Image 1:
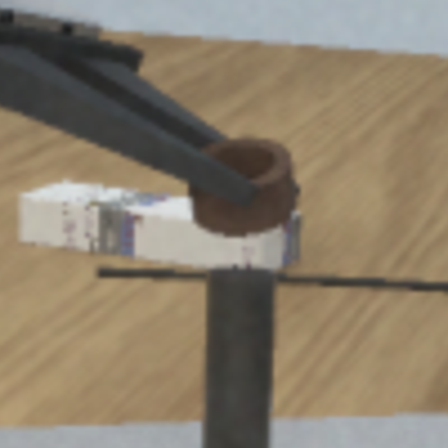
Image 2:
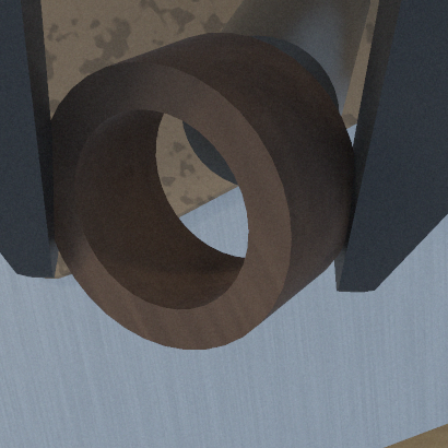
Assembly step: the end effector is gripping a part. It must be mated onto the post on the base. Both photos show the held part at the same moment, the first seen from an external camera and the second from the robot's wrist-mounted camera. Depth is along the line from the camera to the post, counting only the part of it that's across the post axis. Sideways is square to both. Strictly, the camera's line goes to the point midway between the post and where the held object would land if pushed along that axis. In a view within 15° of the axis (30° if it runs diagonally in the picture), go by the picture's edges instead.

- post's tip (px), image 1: (242, 273)
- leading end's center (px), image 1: (244, 209)
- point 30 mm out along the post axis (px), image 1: (246, 148)
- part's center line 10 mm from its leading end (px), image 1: (239, 173)
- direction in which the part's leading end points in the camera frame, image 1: [0.07, 0.81, 0.58]
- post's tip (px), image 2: (259, 115)
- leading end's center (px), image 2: (233, 169)
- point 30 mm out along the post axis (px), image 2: (202, 234)
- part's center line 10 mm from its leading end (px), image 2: (174, 203)
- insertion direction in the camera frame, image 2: [0.21, -0.46, 0.86]
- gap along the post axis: 15 mm
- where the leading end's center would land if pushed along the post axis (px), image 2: (259, 116)
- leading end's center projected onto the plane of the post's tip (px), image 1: (242, 273)

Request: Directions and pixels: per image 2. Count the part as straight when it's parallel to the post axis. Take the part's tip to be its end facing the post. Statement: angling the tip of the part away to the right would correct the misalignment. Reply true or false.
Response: false

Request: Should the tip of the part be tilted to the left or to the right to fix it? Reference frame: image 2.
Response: The tip should be tilted to the left.

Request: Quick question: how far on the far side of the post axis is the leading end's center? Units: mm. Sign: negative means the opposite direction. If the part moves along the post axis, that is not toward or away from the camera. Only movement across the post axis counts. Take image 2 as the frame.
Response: 0
